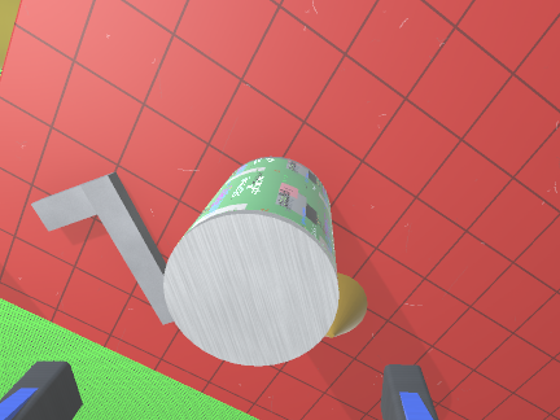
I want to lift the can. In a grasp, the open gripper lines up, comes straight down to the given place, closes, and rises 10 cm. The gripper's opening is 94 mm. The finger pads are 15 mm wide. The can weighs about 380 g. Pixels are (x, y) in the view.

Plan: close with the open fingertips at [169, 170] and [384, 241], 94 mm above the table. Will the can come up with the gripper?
No.
